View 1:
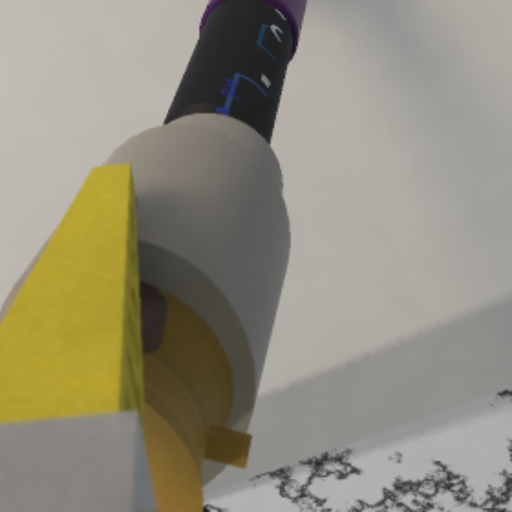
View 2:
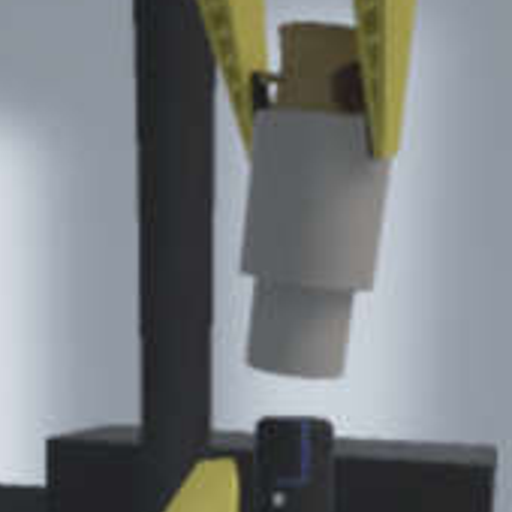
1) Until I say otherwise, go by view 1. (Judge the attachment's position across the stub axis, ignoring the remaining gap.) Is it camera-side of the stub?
Yes.
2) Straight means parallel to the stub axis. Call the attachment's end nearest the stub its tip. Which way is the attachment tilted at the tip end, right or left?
Right
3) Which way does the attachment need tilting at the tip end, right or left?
Left
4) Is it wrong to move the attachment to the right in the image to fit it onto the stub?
Yes
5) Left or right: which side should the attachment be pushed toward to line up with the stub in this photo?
left
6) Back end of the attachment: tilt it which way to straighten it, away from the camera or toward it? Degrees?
Away from the camera, 8°
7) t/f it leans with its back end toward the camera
true
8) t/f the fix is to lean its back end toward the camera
false
